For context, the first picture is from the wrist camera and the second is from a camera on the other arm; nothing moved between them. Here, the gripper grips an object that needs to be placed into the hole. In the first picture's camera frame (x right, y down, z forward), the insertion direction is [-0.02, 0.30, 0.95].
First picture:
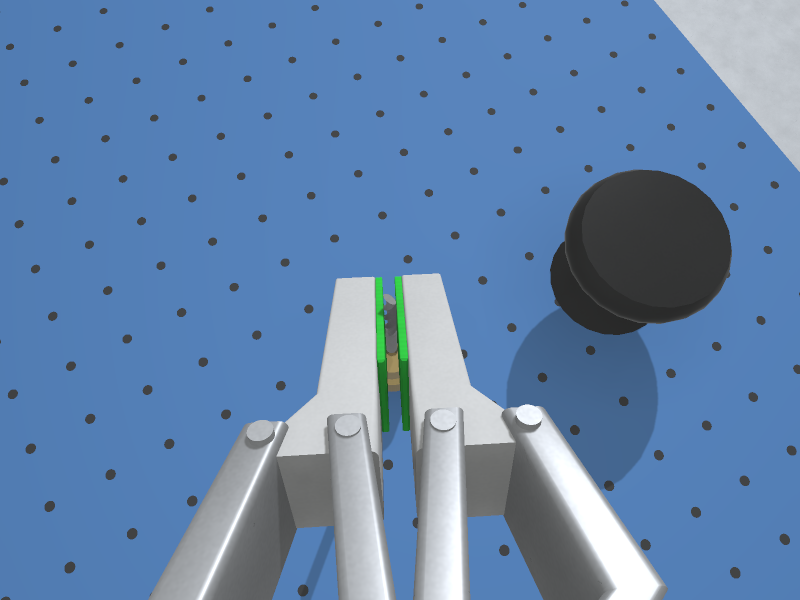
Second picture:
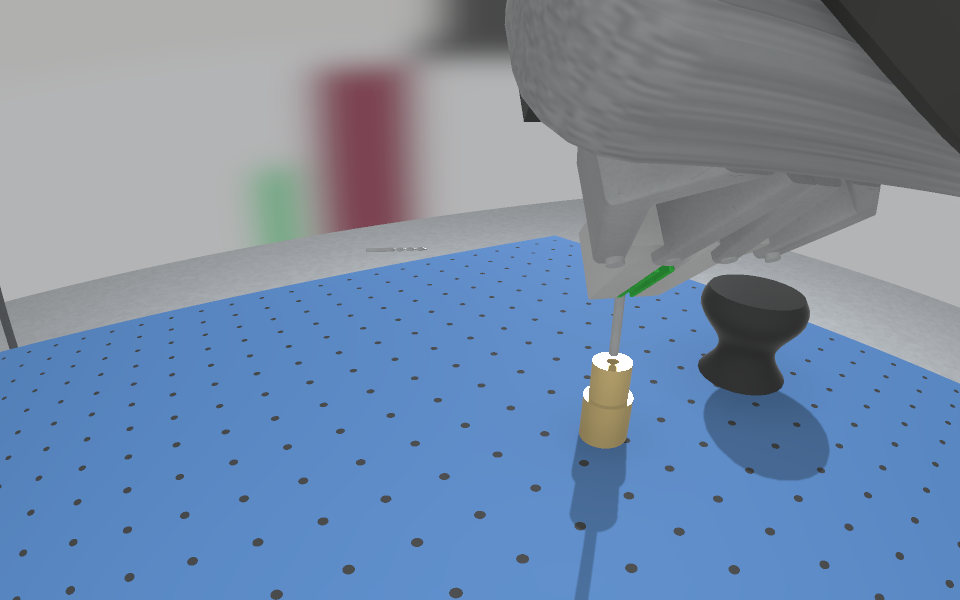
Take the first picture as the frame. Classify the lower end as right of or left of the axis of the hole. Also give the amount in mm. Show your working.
Lower end at x=391, y=347, hole at x=391, y=349
Gap along the axis ≈ 2.5 mm
Pushed straight in, it lands at x=391, y=349
Its miss has a component of 0.1 px right
Scale that way ≈ 3.11 px/mm
Offset = 0.1 / 3.11 = 0.0 mm
Final answer: 0.0 mm
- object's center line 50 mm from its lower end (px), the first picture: x=389, y=303
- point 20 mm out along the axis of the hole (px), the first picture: x=390, y=335
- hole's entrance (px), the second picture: x=612, y=361
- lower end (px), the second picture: x=613, y=354
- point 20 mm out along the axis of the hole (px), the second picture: x=618, y=309
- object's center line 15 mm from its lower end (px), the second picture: x=618, y=315
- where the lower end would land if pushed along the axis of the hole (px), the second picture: x=612, y=361
